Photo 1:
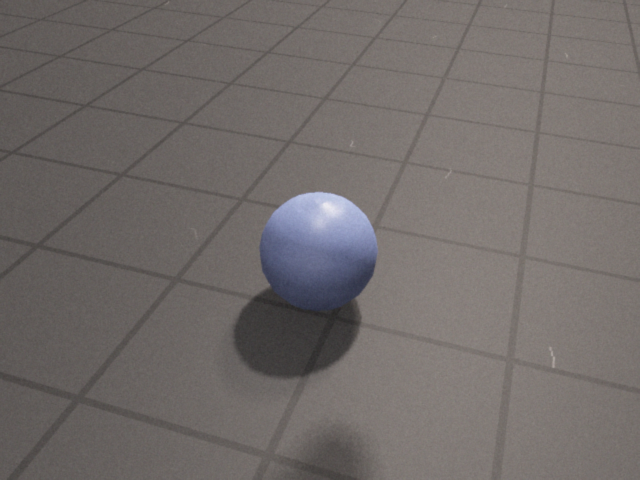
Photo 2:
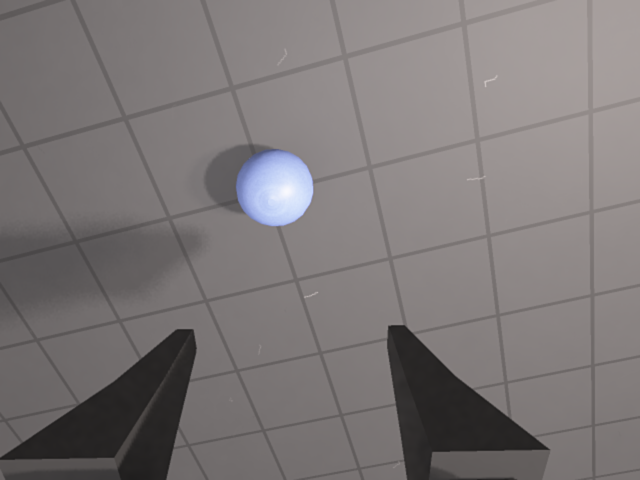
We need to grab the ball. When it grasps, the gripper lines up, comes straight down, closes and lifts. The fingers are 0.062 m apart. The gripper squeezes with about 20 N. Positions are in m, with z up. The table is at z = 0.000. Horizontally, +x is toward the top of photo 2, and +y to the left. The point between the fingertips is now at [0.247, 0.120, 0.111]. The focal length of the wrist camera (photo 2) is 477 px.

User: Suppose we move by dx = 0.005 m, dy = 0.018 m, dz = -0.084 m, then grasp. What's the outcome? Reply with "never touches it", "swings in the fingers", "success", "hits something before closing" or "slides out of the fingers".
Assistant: slides out of the fingers
